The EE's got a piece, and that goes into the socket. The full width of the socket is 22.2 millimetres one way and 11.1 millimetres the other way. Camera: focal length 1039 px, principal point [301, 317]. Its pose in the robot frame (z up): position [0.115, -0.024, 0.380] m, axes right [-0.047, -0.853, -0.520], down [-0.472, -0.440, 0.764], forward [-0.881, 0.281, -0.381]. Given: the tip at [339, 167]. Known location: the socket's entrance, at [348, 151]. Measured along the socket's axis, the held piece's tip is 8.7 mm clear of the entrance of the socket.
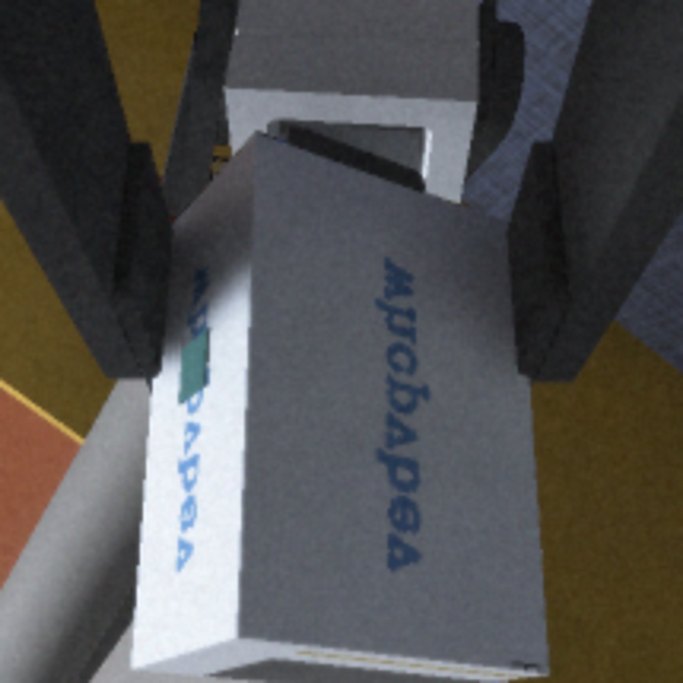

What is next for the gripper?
Tilt the piece's back end 4° left and 5° towards the camera, pivoting on its tip. Turn it 32° counterclockwise, as seen from its back end. Shift the piece 1 mm right and 7 mm away from the camera. Then guide it straight in.
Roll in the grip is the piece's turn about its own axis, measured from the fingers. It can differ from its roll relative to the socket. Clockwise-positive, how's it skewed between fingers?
+32°
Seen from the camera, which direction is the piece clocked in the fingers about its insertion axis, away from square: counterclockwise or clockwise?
clockwise
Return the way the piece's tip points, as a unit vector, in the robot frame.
[0.03, 0.50, -0.86]
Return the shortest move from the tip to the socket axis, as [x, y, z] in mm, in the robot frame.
[-6.9, -0.7, 0.2]
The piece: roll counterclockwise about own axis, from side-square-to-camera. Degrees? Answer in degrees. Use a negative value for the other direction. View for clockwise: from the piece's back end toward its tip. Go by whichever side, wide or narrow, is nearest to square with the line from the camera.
-32
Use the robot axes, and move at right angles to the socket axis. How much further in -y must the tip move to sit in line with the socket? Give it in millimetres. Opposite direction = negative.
1
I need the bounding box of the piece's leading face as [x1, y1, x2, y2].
[255, 123, 422, 205]
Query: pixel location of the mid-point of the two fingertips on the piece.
[338, 334]
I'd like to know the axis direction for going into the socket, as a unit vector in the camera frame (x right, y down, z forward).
[0.09, -0.85, 0.52]
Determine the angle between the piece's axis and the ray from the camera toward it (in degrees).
55°
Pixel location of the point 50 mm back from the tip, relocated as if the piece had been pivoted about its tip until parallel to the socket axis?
[305, 516]
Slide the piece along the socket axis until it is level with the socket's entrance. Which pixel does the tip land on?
[344, 119]
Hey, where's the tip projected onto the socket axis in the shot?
[343, 199]
